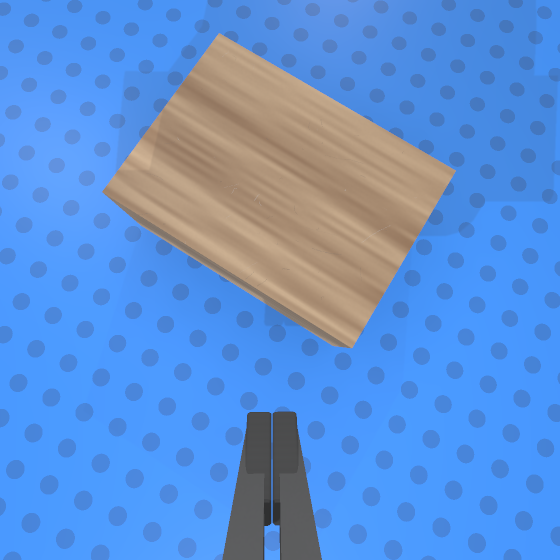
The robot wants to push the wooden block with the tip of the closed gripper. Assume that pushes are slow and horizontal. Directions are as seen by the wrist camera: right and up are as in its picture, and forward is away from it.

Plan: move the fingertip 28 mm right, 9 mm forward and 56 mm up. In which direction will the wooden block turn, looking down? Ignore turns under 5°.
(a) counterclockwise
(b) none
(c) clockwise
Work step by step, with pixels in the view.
The push goes from (271, 424) to (362, 232).
In the view, it goes mostly up.
The center of mass is at (280, 201). Projected to the push's height, it's at (281, 190).
The push's line passes right of the center of mass.
Pushing up, right of the center of mass, turns it counterclockwise.
Answer: a
